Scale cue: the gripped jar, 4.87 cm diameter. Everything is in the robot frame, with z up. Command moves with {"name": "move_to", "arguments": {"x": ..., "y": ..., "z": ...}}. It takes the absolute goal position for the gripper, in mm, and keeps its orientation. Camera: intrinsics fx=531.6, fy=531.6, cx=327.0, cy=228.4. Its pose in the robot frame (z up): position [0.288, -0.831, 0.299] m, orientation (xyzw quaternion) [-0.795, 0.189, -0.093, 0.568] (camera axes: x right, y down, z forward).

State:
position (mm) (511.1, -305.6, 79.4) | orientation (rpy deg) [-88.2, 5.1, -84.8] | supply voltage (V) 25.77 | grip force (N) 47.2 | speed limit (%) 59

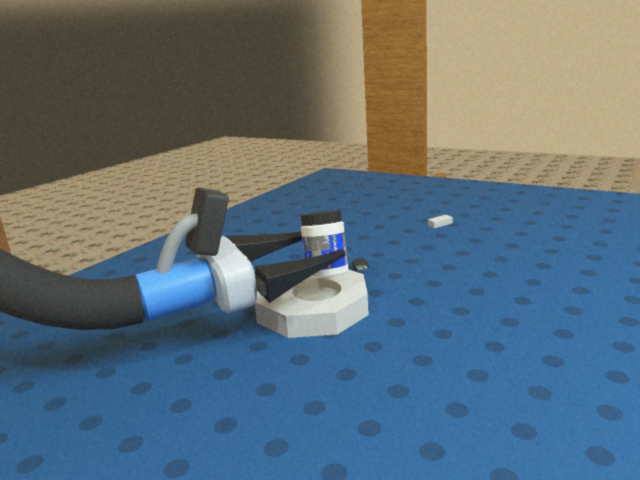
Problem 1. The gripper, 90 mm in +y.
{"name": "move_to", "arguments": {"x": 511.1, "y": -215.6, "z": 79.4}}
